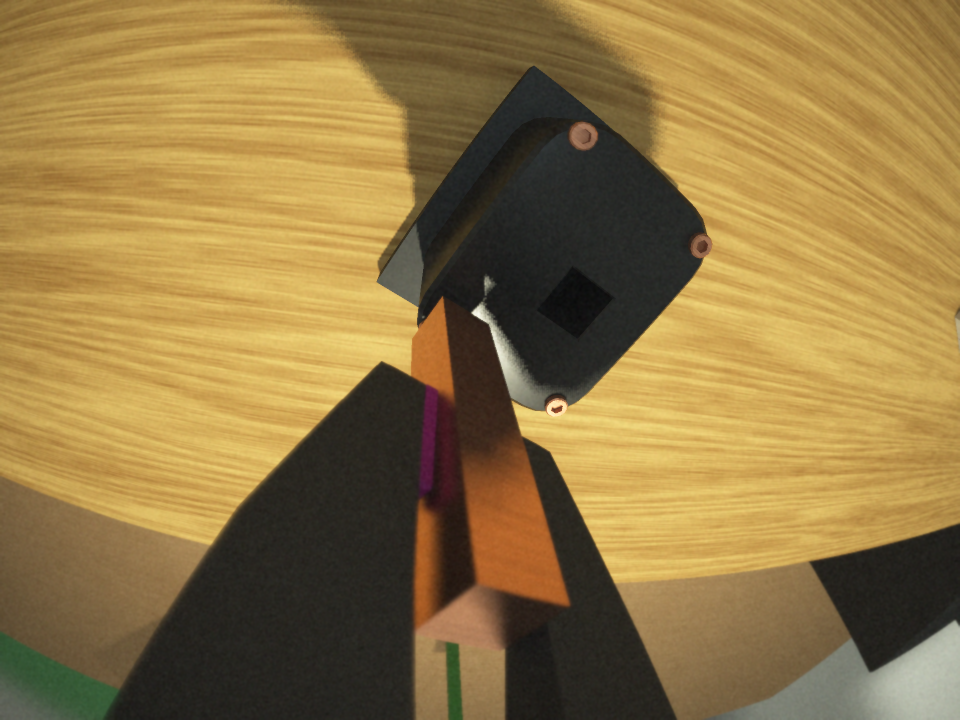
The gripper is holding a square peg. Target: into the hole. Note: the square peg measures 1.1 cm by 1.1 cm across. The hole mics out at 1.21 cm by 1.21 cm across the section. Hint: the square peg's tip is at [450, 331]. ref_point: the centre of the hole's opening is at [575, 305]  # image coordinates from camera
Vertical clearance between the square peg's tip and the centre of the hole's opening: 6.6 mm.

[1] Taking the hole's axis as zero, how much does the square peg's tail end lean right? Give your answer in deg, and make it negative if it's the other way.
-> 2

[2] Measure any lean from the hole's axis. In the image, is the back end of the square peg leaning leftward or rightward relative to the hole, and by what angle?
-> Rightward, 2°
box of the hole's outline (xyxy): [537, 267, 613, 339]
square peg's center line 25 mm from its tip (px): [460, 406]
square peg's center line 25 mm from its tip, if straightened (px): [452, 407]
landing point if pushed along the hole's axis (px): [449, 317]
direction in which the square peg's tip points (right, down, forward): [-0.11, -0.51, 0.85]
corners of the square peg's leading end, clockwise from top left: [442, 295], [489, 324], [457, 364], [411, 339]
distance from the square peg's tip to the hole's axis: 27 mm
